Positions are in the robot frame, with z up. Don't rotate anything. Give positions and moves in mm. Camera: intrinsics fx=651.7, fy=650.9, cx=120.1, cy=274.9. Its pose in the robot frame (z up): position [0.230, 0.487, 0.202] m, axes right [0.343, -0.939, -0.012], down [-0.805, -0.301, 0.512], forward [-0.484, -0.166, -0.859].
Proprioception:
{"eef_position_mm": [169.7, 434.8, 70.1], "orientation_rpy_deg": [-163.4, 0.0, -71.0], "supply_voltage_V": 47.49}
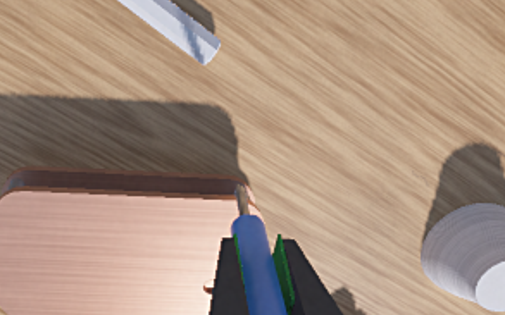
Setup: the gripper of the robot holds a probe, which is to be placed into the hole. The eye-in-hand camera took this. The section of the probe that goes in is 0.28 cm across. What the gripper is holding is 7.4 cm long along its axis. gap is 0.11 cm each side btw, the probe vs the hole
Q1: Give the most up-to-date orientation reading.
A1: [-163.4, 0.0, -71.0]

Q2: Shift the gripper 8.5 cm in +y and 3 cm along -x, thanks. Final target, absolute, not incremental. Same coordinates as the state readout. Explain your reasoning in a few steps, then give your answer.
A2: Now at [169.7, 434.8, 70.1]
Move by [-30.0, 85.0, 0.0]
x: 169.7 - 30.0 = 139.7
y: 434.8 + 85.0 = 519.8
z: 70.1 + 0.0 = 70.1
Answer: [139.7, 519.8, 70.1]
